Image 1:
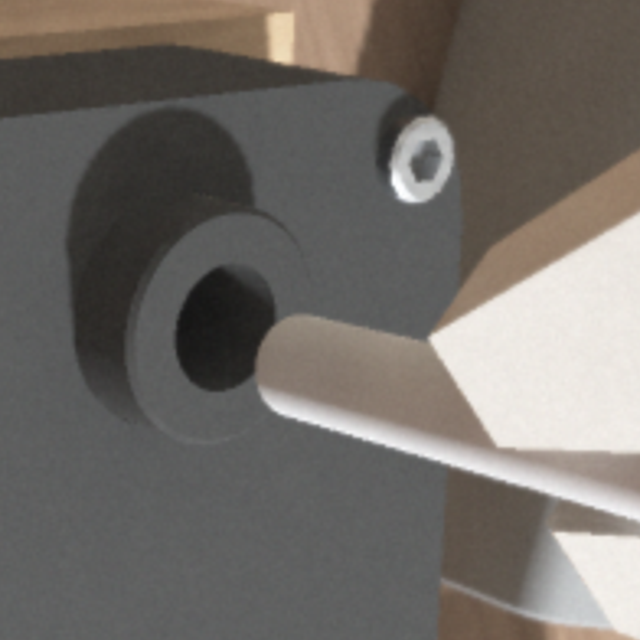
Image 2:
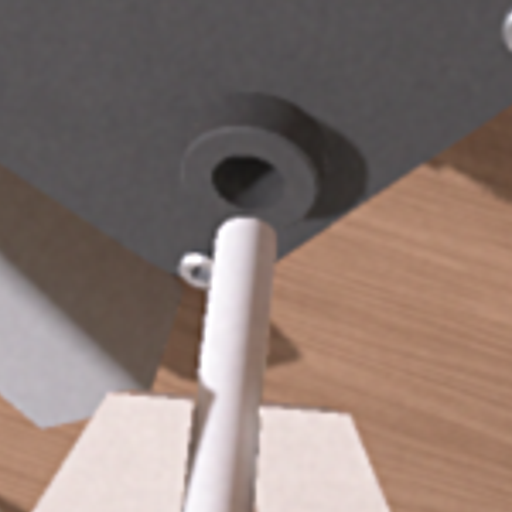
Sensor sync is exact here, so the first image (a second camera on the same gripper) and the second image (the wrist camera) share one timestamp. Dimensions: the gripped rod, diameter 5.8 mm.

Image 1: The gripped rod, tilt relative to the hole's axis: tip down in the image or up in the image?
down
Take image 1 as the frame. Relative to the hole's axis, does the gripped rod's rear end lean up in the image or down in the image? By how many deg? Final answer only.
up, 2 degrees
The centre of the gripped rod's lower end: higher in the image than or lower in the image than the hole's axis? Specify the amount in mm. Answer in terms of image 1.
lower, 0.8 mm
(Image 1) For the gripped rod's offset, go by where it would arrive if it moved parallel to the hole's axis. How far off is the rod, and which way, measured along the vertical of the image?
0.8 mm toward the bottom
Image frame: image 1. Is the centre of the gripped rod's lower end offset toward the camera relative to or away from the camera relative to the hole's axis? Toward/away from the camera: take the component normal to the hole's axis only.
toward
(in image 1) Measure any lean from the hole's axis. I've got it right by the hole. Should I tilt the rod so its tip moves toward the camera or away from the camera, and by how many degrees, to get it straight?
Tip toward the camera, 7°
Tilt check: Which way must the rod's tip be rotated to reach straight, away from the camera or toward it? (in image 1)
The tip must be rotated 7° toward the camera.
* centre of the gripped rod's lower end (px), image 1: [297, 365]
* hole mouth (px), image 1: [226, 327]
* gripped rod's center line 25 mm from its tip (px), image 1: [610, 447]
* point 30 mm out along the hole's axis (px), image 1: [613, 453]
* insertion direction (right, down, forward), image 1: [-0.61, -0.24, 0.76]
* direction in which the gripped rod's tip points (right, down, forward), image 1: [-0.52, -0.18, 0.84]
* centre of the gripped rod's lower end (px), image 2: [247, 239]
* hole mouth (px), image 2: [248, 183]
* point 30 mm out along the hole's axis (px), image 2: [177, 419]
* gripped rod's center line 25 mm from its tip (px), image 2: [223, 454]
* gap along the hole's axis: 9.4 mm
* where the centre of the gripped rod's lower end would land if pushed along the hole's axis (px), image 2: [266, 172]
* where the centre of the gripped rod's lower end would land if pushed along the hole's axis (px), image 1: [191, 329]
